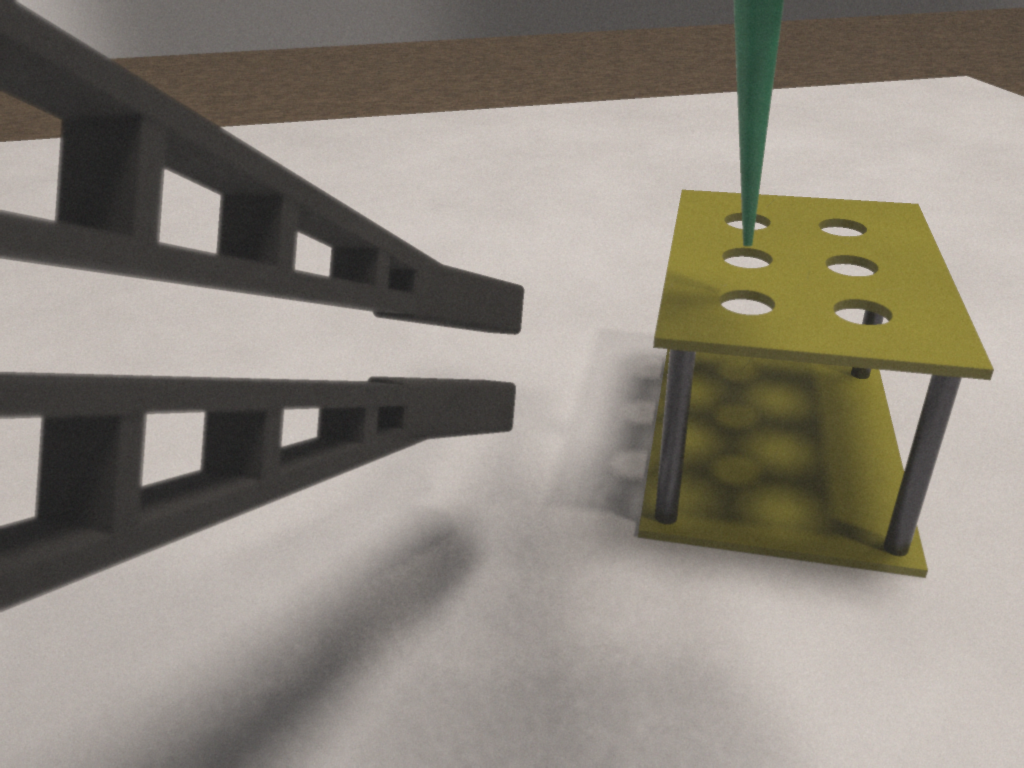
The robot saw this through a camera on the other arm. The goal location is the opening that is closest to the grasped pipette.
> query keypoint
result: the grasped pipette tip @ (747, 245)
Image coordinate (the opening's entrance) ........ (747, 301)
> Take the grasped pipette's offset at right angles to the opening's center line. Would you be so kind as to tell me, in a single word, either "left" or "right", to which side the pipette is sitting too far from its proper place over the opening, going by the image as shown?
left
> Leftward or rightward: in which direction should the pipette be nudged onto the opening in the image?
Rightward
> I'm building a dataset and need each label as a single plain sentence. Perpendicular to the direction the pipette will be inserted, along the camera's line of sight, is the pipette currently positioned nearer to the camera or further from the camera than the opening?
It is positioned further from the camera.
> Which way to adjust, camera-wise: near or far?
Near.
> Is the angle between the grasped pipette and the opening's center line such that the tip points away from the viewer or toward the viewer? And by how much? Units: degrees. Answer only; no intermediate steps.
toward, 4.2°
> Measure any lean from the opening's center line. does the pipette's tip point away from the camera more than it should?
no
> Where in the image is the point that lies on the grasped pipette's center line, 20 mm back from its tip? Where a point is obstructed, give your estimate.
(752, 142)
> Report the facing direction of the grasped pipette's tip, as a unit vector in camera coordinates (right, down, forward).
[0.08, 0.89, 0.45]
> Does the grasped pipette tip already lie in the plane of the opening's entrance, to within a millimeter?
no
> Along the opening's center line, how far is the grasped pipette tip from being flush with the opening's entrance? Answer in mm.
11.2 mm
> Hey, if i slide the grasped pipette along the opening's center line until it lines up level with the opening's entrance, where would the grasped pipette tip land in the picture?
(740, 296)
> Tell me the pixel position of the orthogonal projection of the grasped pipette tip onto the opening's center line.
(754, 250)
